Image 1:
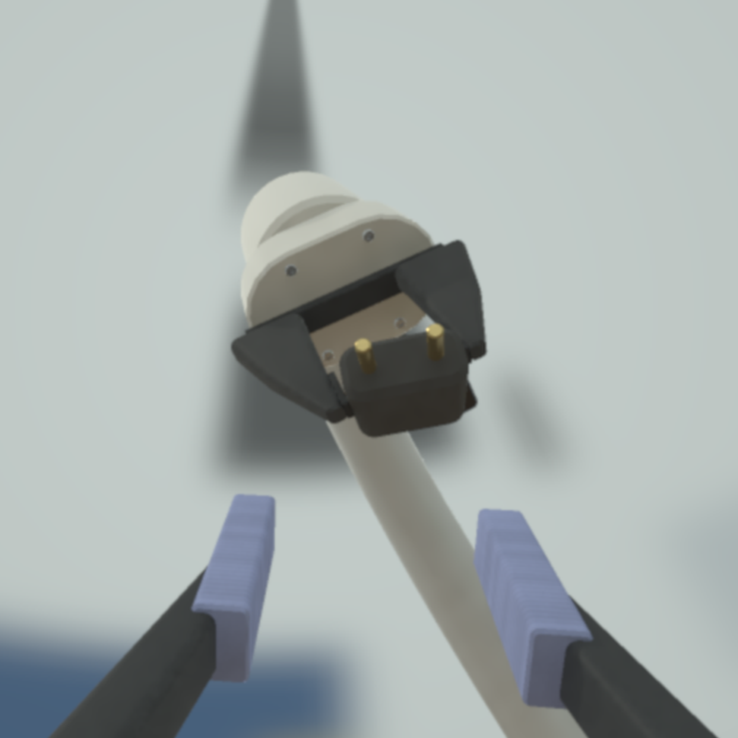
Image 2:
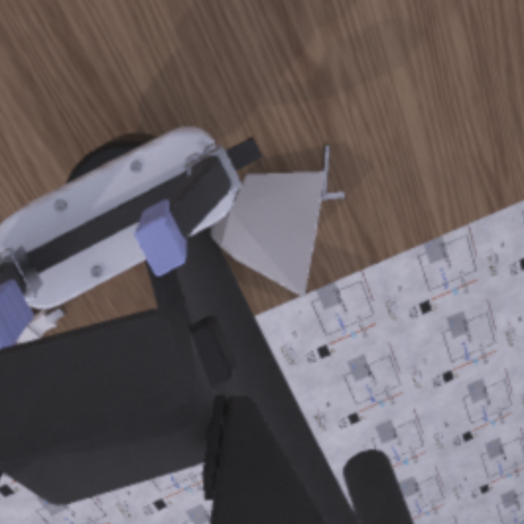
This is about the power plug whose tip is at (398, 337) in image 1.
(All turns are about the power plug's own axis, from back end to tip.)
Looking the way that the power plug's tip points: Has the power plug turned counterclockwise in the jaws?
Yes
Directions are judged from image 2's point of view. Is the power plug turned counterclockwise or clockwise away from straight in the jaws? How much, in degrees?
14° counterclockwise
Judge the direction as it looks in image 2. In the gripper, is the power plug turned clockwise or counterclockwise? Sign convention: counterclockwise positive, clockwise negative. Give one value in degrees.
+14
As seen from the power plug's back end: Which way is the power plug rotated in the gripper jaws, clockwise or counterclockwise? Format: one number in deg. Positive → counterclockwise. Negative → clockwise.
+14
